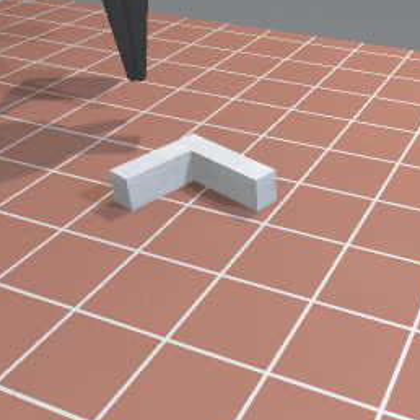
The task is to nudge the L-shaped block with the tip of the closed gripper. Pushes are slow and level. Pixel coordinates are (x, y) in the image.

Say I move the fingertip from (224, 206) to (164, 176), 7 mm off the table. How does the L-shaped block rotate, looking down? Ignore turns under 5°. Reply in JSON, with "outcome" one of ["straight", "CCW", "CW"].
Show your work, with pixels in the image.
In the image, it goes mostly left.
The center of mass is at (196, 172). Projected to the push's height, it's at (196, 178).
The push's line passes below the center of mass.
Pushing left, below the center of mass, turns it clockwise.
Answer: {"outcome": "CW"}
